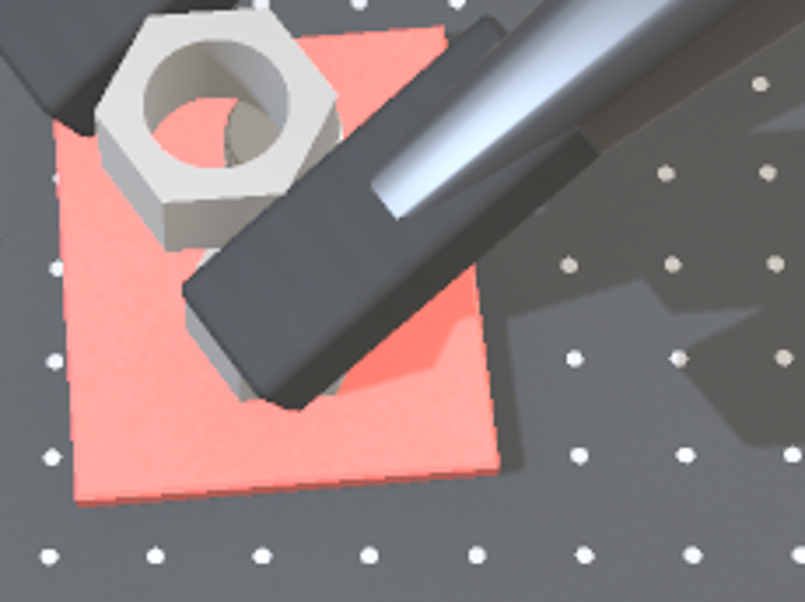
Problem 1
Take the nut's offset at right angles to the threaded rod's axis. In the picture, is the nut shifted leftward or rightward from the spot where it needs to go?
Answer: It's shifted leftward.

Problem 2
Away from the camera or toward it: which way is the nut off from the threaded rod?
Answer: toward

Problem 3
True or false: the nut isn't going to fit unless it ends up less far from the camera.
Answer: False
